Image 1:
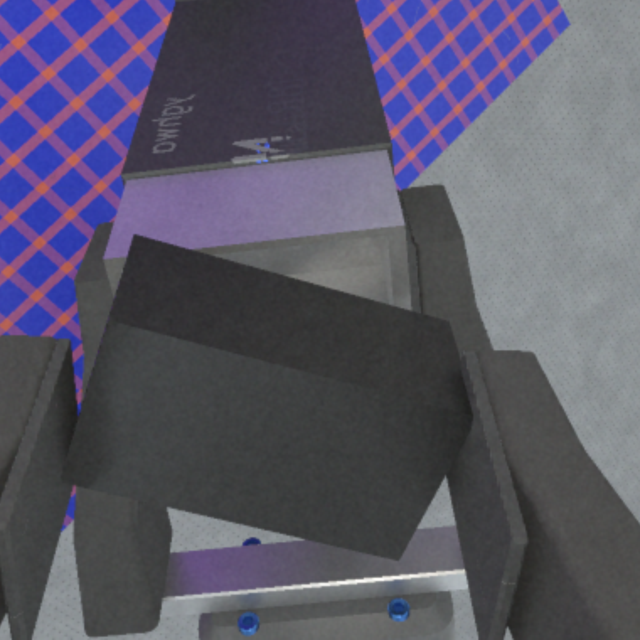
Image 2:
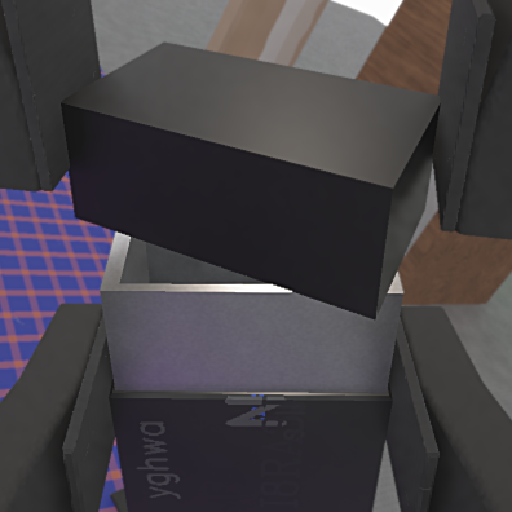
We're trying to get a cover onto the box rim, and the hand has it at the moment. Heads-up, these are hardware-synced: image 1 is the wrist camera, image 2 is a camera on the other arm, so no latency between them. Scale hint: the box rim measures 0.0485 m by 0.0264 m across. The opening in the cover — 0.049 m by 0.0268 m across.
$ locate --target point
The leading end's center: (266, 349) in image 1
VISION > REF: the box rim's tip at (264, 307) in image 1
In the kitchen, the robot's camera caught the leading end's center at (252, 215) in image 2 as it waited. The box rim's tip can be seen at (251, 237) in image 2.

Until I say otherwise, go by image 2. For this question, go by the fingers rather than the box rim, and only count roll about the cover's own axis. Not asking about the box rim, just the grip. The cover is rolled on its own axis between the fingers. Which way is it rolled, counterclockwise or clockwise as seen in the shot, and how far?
Clockwise, 16°
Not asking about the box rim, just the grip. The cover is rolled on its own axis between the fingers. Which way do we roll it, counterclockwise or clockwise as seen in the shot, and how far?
Counterclockwise, 16°
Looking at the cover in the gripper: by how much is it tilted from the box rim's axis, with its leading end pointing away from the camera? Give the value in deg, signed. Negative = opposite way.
-3
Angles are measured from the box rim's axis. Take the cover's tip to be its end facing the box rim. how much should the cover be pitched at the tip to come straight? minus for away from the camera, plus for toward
-3°
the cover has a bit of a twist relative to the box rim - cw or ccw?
cw
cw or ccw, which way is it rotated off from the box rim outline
cw
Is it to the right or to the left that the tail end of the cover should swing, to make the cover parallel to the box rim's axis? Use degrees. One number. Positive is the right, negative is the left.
0
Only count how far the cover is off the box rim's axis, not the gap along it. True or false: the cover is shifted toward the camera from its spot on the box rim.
True
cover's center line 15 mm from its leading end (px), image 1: (265, 416)
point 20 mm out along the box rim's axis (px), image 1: (262, 395)
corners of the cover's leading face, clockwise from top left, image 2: (74, 219), (169, 143), (424, 210), (375, 321)
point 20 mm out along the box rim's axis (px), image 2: (252, 141)
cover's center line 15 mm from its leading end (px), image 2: (253, 136)
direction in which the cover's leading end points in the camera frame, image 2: [-0.01, 0.88, 0.47]
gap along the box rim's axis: 7.2 mm
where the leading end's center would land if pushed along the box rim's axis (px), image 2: (252, 247)
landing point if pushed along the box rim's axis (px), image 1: (267, 320)
